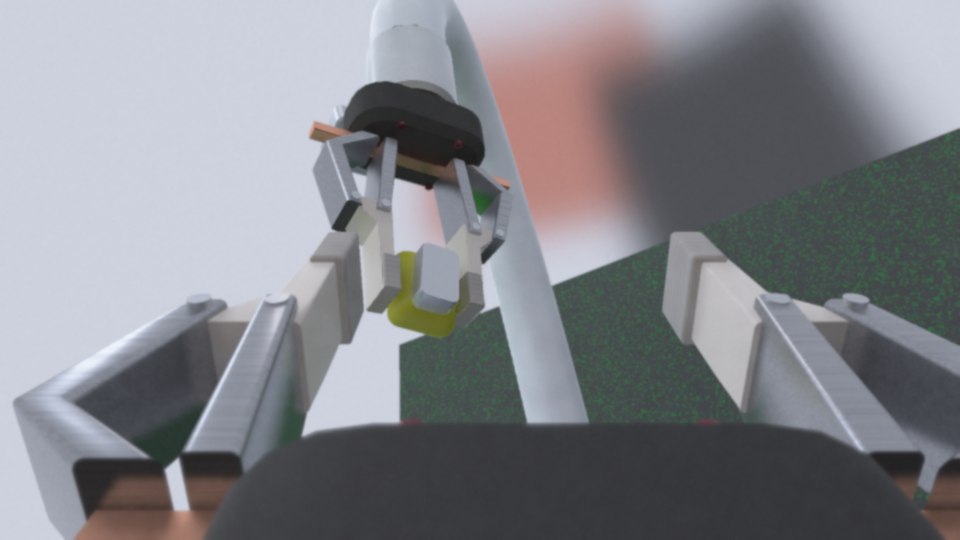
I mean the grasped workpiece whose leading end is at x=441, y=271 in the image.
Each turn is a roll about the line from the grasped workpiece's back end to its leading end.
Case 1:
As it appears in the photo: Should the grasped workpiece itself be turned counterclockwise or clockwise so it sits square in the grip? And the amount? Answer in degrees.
counterclockwise, 6°
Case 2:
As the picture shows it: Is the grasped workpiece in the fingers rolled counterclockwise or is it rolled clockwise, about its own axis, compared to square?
clockwise
